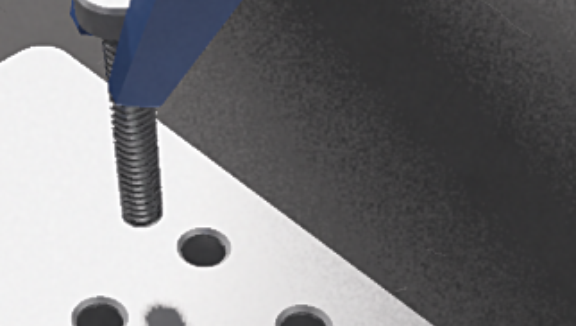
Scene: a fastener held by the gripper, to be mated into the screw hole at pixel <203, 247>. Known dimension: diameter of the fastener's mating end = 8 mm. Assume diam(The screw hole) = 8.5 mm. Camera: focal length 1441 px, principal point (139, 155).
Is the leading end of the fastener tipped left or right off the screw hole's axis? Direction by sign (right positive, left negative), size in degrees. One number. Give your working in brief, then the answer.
Leading end at (142, 213)
30 mm back along its center line: (131, 89)
If it were straight, that would be at (143, 86)
The difference has a component of 12.0 px left
At about 6.09 px/mm, that's 12.0 / 6.09 = 2.0 mm
Its rear end leans asin(2.0 / 30) = 4° that way, so its leading end points right
Final answer: 4

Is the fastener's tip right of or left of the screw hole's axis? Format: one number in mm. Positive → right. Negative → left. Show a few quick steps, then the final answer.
Leading end at (142, 213), screw hole at (203, 247)
Gap along the axis ≈ 11.8 mm
Pushed straight in, it lands at (141, 258)
Its miss has a component of 61.7 px left
Scale that way ≈ 5.41 px/mm
Offset = 61.7 / 5.41 = 11.4 mm
Final answer: -11.4

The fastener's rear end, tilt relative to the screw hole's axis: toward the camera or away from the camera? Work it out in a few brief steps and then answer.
If it were straight, the fastener would be seen about 44° from end-on
It's seen about 43° from end-on
Its rear end leans 44 - 43 = 1° toward the camera, so its leading end points away from the camera
Final answer: toward

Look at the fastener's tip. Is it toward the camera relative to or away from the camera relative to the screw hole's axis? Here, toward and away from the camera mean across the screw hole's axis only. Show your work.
Leading end at (142, 213), screw hole at (203, 247)
Gap along the axis ≈ 11.8 mm
Pushed straight in, it lands at (141, 258)
Its miss has a component of 13.0 px toward the camera
Scale that way ≈ 3.99 px/mm
Offset = 13.0 / 3.99 = 3.3 mm
Final answer: toward

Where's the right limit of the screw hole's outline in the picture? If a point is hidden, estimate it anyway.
(226, 248)

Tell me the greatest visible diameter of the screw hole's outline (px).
45 px

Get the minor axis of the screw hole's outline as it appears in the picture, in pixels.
33 px

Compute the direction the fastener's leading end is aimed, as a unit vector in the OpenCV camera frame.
[0.06, 0.71, 0.71]

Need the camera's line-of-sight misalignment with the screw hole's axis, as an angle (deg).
43°
